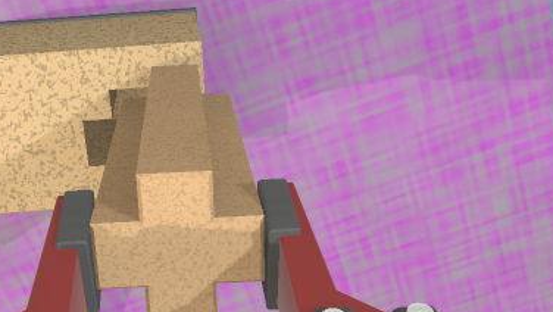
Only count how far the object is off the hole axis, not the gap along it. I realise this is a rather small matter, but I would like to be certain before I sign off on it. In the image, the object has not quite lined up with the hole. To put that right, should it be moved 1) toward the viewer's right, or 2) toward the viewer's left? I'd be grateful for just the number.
2
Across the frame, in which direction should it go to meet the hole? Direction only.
left
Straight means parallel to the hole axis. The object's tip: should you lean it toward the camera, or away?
toward
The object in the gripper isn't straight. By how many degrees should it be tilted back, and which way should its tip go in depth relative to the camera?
3°, tip toward the camera
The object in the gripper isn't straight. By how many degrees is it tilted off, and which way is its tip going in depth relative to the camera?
3°, tip away from the camera
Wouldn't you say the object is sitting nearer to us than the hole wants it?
Yes
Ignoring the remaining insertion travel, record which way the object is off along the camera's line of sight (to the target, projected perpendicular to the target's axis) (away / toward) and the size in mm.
Toward, 9.9 mm
